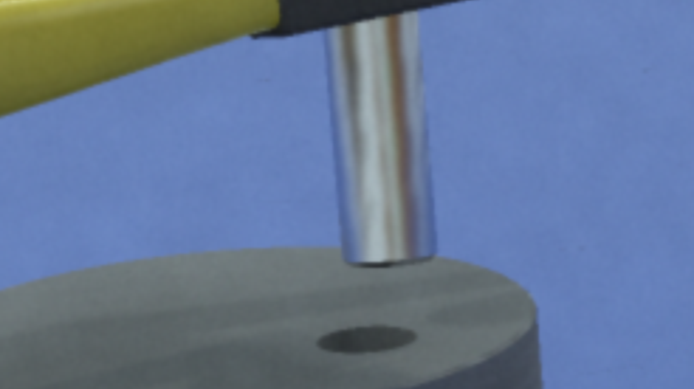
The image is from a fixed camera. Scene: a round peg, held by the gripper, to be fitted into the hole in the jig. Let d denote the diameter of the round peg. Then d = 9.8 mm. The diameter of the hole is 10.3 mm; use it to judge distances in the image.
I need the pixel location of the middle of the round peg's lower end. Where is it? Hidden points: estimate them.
(390, 262)
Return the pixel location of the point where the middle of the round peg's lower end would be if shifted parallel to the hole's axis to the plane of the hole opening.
(396, 331)
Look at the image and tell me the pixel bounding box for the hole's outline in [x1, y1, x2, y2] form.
[316, 326, 416, 353]
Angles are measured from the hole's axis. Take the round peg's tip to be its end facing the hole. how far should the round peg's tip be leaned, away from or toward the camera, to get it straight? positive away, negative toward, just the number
+7.9°
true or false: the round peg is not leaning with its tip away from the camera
true
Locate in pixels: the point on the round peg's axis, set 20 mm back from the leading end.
(374, 70)
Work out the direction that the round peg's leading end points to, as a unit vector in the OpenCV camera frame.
[0.10, 0.99, 0.09]
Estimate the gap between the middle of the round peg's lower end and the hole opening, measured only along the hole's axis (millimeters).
7.4 mm
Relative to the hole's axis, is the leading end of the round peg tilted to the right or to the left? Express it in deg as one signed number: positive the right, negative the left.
0.0
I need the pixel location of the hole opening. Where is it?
(366, 339)
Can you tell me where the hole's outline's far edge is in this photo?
(365, 326)
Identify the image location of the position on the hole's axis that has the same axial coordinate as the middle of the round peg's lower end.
(360, 270)
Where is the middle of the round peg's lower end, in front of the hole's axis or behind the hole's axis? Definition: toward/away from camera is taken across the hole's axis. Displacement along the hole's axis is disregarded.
Behind
